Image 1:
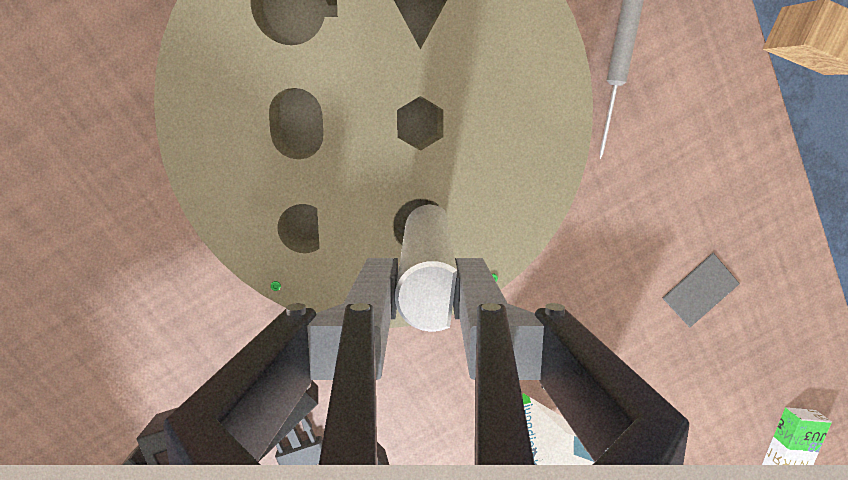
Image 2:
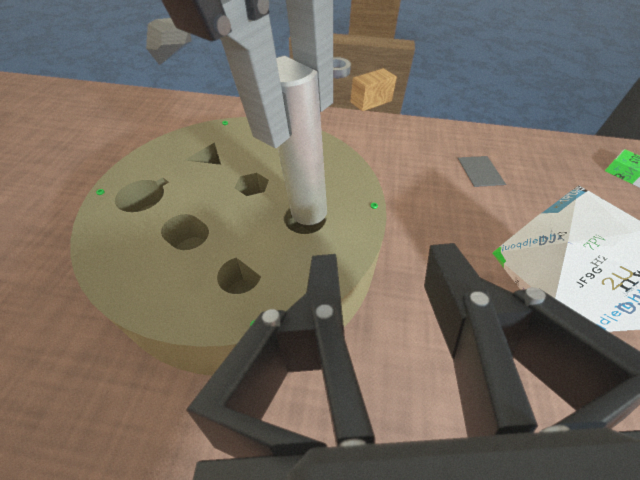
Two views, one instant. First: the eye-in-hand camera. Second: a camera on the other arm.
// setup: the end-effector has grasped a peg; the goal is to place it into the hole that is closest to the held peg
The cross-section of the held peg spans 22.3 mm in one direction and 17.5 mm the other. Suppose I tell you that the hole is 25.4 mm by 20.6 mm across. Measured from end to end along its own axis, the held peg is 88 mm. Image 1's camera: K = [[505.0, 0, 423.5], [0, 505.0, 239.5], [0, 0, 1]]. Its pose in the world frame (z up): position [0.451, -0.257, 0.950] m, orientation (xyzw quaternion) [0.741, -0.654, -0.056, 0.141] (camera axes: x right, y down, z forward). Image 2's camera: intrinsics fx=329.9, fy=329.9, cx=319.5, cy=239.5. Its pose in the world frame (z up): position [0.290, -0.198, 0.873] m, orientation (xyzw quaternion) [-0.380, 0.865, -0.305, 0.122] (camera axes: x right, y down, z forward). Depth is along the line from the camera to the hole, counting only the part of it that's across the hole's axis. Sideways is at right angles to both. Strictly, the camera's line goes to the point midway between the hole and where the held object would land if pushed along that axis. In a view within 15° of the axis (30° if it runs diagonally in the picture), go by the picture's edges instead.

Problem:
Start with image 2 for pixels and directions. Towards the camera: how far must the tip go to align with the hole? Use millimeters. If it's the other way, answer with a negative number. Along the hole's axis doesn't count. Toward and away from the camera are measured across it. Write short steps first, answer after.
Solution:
Image 2: tip at (309, 211), hole at (305, 217)
Image 1: tip at (429, 227), hole at (420, 226)
Let g be the gap along the axis, d the offset away from image 2's camera, and s the offset to the right in image 2
s ≈ 2.7 mm
In image 2 it looks 3.6 mm out along the axis: 0.67 g + 0.74 d - 0.01 s = 3.6
In image 1 it looks 3.6 mm across the axis (right is positive): 0.93 d + 0.37 s = 3.6
Solving: g = 2.3 mm, d = 2.8 mm
Answer: 2.8
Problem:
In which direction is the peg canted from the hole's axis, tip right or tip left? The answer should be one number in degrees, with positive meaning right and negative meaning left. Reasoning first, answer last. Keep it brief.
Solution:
Tip at (309, 211)
50 mm back along its center line: (300, 146)
If it were straight, that would be at (309, 141)
The difference has a component of 8.8 px left
At about 2.04 px/mm, that's 8.8 / 2.04 = 4.3 mm
Its back end leans asin(4.3 / 50) = 5° that way, so its tip points right
Answer: 5
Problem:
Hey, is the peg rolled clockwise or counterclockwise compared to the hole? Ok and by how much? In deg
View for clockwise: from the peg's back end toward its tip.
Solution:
6° clockwise
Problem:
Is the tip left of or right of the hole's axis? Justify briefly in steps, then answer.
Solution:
Tip at (309, 211), hole at (305, 217)
Gap along the axis ≈ 2.4 mm
Pushed straight in, it lands at (309, 214)
Its miss has a component of 4.5 px right
Scale that way ≈ 1.63 px/mm
Offset = 4.5 / 1.63 = 2.8 mm
Answer: Right
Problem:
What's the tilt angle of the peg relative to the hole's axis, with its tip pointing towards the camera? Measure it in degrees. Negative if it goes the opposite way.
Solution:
-3
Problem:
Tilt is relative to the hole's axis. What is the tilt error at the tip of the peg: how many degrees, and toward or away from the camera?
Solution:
3° away from the camera
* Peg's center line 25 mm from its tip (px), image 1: (429, 241)
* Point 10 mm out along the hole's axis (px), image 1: (422, 231)
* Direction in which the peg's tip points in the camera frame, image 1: [0.00, -0.26, 0.97]
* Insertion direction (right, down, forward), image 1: [-0.10, -0.28, 0.95]
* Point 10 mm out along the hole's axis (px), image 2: (304, 206)
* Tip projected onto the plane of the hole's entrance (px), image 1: (428, 226)
